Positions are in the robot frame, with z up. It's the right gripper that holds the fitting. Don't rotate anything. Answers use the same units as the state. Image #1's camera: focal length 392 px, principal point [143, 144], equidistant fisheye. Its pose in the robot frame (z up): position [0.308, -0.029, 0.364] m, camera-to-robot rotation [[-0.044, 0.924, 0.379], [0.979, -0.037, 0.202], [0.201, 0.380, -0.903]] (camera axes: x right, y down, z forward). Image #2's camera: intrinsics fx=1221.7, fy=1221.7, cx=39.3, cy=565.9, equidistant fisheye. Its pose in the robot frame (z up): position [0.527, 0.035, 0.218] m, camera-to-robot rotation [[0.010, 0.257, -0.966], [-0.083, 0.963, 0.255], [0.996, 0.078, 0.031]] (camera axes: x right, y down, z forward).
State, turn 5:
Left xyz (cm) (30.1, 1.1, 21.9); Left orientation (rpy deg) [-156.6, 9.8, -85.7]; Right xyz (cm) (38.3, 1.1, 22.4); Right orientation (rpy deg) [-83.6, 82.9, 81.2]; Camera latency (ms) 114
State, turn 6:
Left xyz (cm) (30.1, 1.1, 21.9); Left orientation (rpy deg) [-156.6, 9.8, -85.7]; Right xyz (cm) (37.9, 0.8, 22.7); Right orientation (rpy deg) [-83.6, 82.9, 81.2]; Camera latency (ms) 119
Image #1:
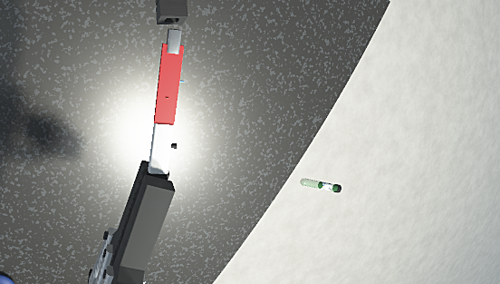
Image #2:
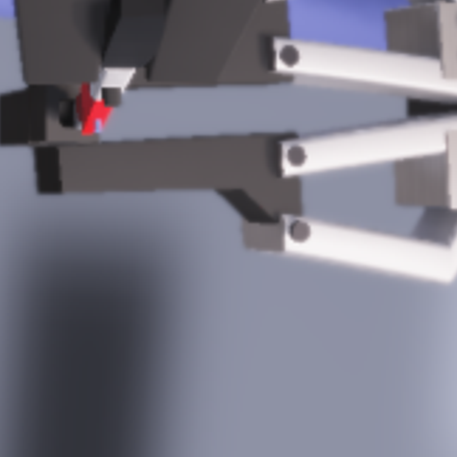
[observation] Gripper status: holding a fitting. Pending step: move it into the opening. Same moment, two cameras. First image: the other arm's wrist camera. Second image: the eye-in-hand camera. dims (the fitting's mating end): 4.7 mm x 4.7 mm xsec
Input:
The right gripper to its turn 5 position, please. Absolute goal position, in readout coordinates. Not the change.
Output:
(38.3, 1.1, 22.4)
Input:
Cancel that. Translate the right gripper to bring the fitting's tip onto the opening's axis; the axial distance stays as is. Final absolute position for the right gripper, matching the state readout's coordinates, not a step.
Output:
(37.9, 0.7, 22.6)
